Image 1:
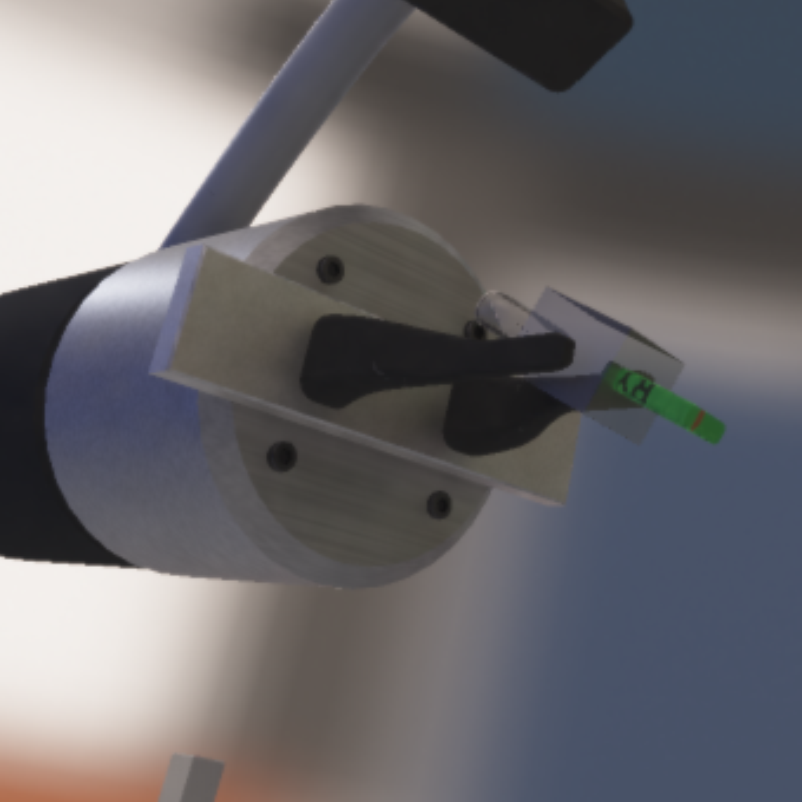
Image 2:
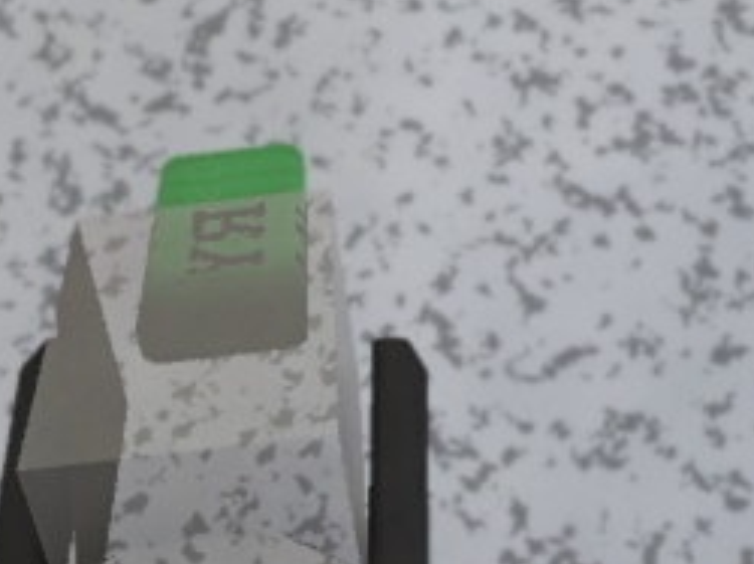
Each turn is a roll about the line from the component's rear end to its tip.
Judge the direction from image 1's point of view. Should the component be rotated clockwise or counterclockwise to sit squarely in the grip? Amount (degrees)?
counterclockwise, 6°
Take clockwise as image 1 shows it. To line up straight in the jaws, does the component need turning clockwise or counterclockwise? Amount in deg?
counterclockwise, 6°
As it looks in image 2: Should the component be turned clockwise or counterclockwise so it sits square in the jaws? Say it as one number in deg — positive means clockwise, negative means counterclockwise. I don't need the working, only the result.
6
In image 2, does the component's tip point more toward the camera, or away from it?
away
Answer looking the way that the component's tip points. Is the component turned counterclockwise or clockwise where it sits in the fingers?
counterclockwise
